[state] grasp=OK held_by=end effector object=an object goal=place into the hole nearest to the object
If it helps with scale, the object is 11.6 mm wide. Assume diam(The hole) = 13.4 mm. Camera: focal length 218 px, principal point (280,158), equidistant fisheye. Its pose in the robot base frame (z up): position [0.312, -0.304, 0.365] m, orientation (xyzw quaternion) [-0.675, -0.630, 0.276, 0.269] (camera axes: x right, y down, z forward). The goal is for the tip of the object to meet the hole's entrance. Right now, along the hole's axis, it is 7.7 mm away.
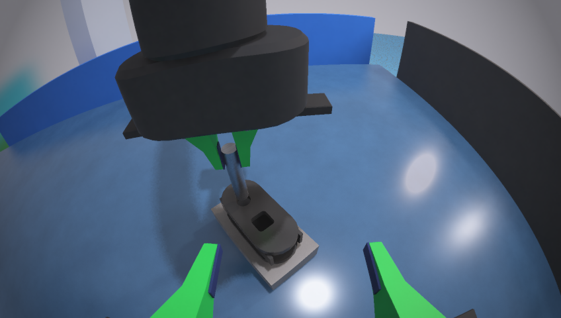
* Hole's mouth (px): (243,200)
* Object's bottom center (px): (242,195)
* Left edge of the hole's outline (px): (236,202)
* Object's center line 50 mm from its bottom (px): (230,153)
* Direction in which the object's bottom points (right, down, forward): [0.03, 0.71, 0.71]
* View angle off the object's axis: 37 degrees
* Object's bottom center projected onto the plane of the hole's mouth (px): (243,200)
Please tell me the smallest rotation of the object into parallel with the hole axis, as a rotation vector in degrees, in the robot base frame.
[0, 0, 0]
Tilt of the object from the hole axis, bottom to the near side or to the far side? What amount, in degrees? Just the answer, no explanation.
0 degrees
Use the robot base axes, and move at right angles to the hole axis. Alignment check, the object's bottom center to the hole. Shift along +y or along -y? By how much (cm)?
0.00 cm
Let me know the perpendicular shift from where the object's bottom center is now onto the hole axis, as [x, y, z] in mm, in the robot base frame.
[0.0, 0.0, 0.0]
